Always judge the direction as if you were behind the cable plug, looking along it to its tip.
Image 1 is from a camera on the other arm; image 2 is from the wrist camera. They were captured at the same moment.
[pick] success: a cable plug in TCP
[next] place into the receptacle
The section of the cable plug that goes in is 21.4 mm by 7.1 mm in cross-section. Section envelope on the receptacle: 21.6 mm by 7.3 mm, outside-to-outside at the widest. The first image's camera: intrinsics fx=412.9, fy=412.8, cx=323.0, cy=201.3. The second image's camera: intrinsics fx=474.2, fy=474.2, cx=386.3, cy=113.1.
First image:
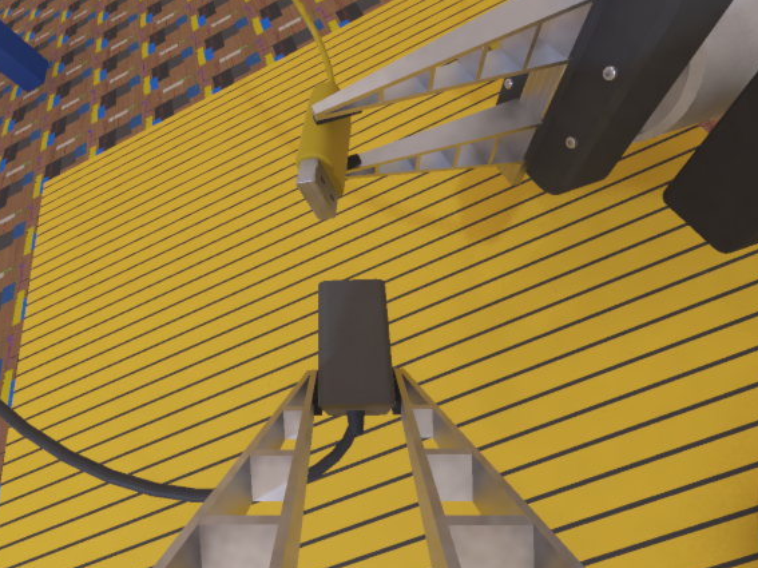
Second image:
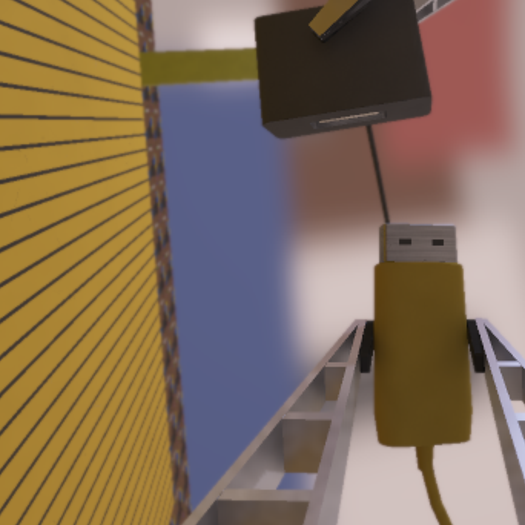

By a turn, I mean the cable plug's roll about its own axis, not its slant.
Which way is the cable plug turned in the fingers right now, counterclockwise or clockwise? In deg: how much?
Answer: 17 degrees clockwise
